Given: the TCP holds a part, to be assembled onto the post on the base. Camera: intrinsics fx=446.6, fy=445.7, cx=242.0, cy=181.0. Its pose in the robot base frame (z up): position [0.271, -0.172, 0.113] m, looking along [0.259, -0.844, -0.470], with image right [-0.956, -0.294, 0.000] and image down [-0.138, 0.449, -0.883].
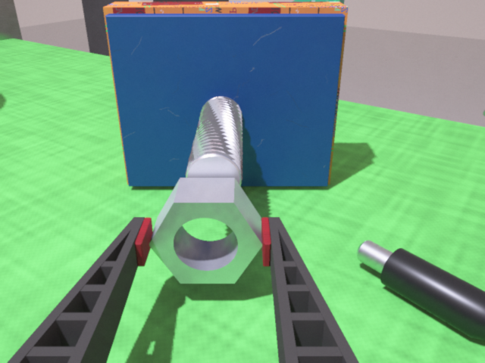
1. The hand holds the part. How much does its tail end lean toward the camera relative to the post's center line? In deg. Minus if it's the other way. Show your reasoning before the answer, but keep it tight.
If it were straight, the part would be seen about 33° from end-on
It's seen about 33° from end-on
Its tail end leans 33 - 33 = 0°
Final answer: 0
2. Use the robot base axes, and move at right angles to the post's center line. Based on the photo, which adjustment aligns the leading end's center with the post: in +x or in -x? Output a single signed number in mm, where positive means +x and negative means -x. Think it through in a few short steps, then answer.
Move right ≈ 0.0 mm, along [-0.95, -0.29, -0.14]
Move away from the camera ≈ -14.5 mm, along [0.13, 0.04, -0.99]
x: 0.0 × -0.95 + -14.5 × 0.13 = -1.9 mm
Final answer: -1.9
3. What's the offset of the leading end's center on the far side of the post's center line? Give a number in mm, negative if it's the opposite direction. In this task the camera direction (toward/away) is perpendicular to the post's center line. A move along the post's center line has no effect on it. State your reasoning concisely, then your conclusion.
Leading end at [209, 216], post at [213, 180]
Gap along the axis ≈ 0.8 mm
Pushed straight on, it lands at [209, 215]
Its miss has a component of 35.6 px away from the camera
Scale that way ≈ 2.45 px/mm
Offset = 35.6 / 2.45 = 14.5 mm
Final answer: 14.5
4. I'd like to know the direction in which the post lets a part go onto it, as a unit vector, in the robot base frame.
[0.29, -0.96, 0.00]
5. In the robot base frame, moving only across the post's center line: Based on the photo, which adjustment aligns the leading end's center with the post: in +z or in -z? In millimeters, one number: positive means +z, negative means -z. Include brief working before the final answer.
Move right ≈ 0.0 mm, along [-0.95, -0.29, -0.14]
Move away from the camera ≈ -14.5 mm, along [0.13, 0.04, -0.99]
z: 0.0 × -0.14 + -14.5 × -0.99 = 14.4 mm
Final answer: 14.4
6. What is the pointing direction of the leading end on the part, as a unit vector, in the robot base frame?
[0.29, -0.96, 0.00]
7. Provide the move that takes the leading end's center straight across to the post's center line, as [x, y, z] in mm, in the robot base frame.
[-1.9, -0.6, 14.4]
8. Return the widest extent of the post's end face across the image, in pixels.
53
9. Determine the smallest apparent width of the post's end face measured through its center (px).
46
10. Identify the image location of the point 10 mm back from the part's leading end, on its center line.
[207, 232]
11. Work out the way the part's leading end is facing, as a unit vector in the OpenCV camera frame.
[0.00, -0.47, 0.88]
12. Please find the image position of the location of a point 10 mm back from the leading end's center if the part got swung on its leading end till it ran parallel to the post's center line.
[207, 232]
